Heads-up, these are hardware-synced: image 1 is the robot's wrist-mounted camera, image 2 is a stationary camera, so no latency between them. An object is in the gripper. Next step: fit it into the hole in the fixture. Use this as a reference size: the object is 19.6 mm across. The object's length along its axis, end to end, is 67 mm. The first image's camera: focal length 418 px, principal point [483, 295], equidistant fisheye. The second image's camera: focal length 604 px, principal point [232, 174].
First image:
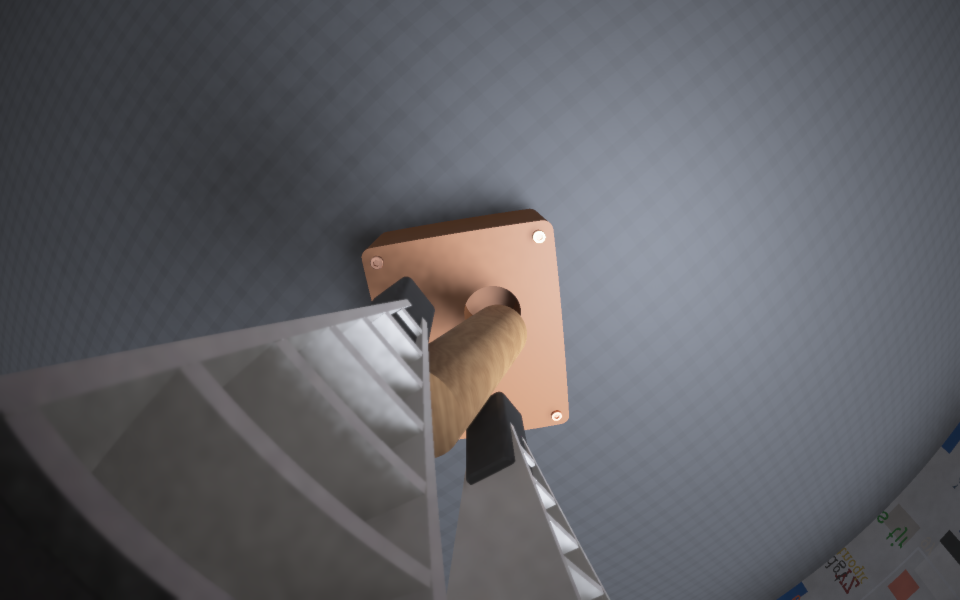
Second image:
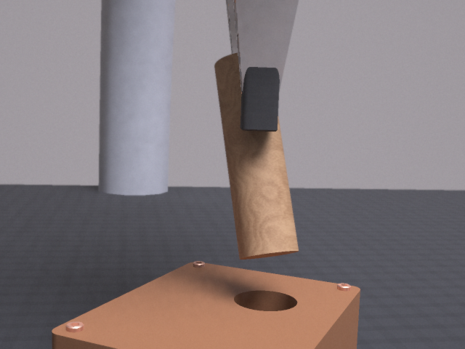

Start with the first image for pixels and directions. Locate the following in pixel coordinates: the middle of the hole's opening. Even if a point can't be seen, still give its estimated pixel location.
[492, 313]
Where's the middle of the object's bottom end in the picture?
[498, 333]
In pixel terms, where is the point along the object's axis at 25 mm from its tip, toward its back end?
[477, 353]
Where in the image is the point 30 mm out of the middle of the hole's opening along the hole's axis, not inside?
[497, 349]
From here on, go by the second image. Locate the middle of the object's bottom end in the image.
[269, 255]
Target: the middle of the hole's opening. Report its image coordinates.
[265, 300]
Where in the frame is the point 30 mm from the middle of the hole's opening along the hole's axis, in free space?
[269, 211]
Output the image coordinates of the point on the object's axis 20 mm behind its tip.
[260, 195]
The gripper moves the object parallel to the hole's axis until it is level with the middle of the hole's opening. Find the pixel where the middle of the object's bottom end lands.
[266, 301]
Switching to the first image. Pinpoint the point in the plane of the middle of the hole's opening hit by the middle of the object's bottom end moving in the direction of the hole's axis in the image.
[495, 315]
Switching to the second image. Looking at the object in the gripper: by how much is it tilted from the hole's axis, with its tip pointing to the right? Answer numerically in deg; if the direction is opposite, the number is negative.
11
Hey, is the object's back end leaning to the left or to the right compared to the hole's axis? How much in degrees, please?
11° left
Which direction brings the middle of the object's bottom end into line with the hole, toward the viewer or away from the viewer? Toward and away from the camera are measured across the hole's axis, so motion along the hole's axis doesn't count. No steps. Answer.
Away
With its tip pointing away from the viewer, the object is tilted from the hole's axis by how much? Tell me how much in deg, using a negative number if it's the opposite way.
-18
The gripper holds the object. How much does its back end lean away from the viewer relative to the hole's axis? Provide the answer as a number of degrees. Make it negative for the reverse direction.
18
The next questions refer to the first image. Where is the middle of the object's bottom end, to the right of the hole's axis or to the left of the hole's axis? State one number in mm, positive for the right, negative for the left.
0.9
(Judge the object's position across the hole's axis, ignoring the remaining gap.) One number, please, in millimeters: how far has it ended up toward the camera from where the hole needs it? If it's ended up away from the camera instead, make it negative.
-1.2 mm
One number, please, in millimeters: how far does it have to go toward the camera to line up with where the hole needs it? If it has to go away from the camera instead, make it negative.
+1.2 mm
